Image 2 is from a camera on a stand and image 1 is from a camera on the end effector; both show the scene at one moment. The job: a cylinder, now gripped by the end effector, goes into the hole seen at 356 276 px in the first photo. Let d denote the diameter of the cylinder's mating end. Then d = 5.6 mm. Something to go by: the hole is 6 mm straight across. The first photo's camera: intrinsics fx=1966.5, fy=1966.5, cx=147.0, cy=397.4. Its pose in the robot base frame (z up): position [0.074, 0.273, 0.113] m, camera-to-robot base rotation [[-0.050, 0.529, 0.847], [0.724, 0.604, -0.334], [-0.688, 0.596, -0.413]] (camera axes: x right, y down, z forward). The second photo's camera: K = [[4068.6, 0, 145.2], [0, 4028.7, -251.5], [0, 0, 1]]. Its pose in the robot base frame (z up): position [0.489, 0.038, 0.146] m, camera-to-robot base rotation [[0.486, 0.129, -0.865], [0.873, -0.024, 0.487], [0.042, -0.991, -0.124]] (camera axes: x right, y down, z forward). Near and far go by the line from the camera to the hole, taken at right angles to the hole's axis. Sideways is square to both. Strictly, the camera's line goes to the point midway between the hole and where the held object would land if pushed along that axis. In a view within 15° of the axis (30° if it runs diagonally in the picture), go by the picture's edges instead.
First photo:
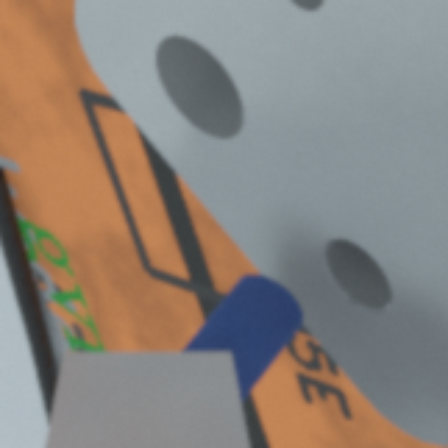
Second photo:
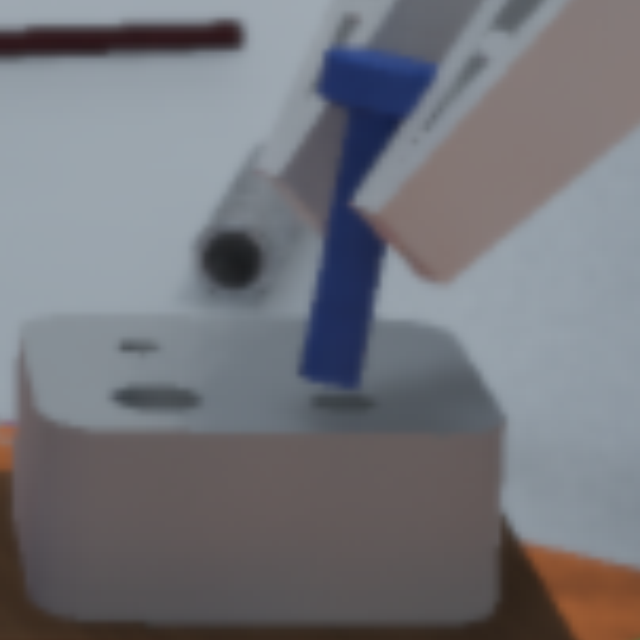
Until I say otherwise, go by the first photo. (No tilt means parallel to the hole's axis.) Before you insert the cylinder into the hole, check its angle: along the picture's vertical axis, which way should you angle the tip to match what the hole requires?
Down

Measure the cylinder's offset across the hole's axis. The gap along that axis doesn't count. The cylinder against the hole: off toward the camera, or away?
away

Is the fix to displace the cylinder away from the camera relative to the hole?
No

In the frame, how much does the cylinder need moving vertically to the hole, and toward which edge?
2.6 mm, toward the bottom edge

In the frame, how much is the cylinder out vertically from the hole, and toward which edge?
2.6 mm, toward the top edge
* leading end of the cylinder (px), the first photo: (270, 303)
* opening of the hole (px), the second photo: (343, 400)
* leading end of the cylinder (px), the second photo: (328, 380)
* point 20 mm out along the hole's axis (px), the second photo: (353, 187)
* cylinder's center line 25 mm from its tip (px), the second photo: (381, 109)
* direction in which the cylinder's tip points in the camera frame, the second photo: [-0.19, 0.98, 0.03]
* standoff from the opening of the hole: 3.5 mm
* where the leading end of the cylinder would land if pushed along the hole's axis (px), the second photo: (326, 418)
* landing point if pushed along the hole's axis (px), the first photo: (302, 274)
